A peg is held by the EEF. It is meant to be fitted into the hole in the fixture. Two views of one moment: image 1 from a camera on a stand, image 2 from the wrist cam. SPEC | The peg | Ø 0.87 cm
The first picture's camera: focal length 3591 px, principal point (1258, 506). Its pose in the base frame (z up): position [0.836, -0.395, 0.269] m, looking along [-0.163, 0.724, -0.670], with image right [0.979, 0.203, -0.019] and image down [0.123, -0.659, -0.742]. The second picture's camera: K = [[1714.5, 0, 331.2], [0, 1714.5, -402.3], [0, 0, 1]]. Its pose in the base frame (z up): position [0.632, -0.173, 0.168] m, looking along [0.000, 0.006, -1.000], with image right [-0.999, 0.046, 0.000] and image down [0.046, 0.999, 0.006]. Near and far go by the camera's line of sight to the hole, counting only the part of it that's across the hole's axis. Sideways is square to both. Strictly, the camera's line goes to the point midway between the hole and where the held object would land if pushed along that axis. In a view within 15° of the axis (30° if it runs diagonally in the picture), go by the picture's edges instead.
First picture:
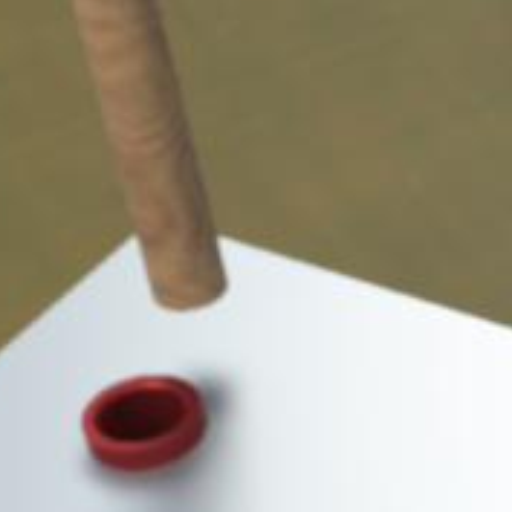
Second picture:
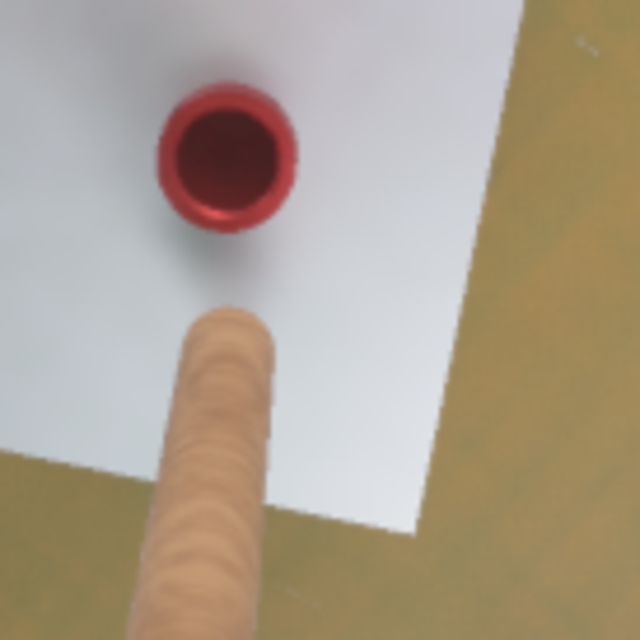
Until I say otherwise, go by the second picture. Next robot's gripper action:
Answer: Shift the peg 0.0029 m to the left and 0.0154 m nearer to the camera. Then guide it straight in.
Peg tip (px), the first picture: (190, 288)
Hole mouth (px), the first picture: (141, 411)
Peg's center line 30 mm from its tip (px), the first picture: (134, 71)
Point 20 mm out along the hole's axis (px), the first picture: (99, 273)
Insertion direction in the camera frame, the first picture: [0.02, 0.74, 0.67]
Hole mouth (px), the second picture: (226, 162)
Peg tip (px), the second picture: (228, 353)
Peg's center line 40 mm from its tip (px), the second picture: (192, 628)
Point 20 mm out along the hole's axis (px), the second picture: (211, 243)
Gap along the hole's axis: 0.0055 m
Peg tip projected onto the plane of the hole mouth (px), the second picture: (231, 327)
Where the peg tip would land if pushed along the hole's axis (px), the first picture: (200, 326)
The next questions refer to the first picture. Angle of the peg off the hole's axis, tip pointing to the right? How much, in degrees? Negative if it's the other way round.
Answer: -1
